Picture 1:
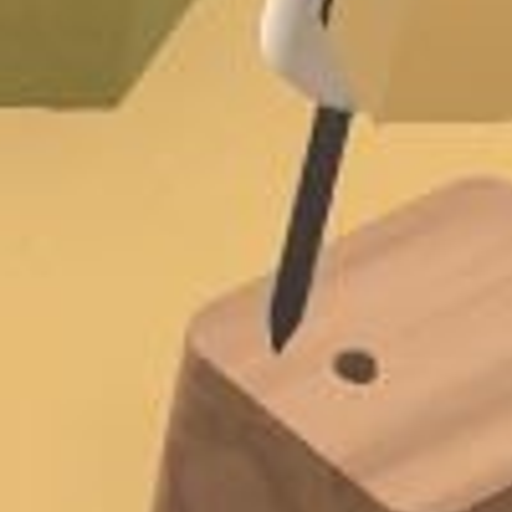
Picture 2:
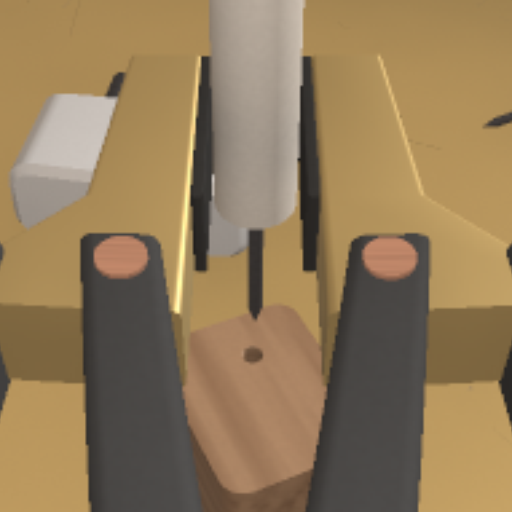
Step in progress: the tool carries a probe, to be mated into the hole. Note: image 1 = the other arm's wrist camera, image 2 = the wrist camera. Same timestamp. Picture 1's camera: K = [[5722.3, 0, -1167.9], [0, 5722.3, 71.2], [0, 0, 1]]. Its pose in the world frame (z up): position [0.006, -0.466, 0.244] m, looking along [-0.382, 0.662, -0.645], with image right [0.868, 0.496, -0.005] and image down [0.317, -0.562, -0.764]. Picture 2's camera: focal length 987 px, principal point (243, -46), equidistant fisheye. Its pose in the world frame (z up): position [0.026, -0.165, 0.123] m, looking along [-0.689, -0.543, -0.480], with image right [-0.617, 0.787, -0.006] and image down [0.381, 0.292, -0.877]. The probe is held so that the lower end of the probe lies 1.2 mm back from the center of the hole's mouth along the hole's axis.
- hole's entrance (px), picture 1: (357, 366)
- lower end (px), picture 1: (276, 353)
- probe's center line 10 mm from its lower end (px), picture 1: (307, 222)
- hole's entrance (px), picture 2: (252, 354)
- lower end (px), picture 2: (255, 320)
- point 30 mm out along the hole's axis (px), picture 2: (252, 187)
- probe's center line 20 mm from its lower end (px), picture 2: (255, 215)
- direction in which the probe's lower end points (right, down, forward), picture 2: [0.00, 0.87, 0.50]
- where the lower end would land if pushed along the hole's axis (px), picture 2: (255, 326)
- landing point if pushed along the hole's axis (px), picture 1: (272, 369)
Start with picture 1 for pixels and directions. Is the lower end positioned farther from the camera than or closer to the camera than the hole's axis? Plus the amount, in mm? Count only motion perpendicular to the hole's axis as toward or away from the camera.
1.9 mm closer
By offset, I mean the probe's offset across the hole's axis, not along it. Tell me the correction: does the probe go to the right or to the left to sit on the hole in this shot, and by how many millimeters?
To the right, 4.5 millimeters
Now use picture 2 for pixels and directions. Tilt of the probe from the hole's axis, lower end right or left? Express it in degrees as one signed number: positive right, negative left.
0
